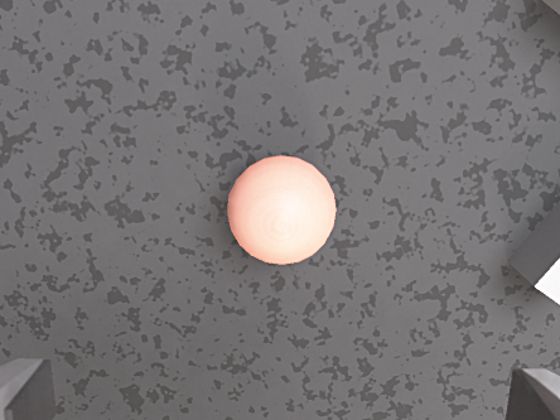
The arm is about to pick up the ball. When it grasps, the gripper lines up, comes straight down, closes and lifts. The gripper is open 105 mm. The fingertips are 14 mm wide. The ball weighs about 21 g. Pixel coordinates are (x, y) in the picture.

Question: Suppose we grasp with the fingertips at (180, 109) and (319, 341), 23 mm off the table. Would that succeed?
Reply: Yes
